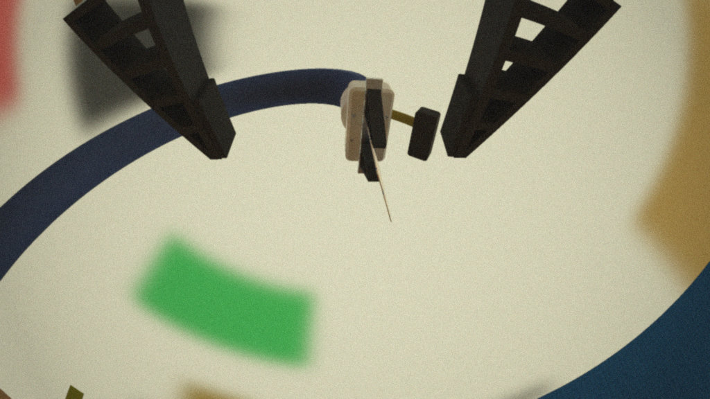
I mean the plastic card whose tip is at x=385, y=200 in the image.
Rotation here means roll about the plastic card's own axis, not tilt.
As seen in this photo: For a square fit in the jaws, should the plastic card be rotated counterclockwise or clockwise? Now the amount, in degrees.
Clockwise, 20 deg
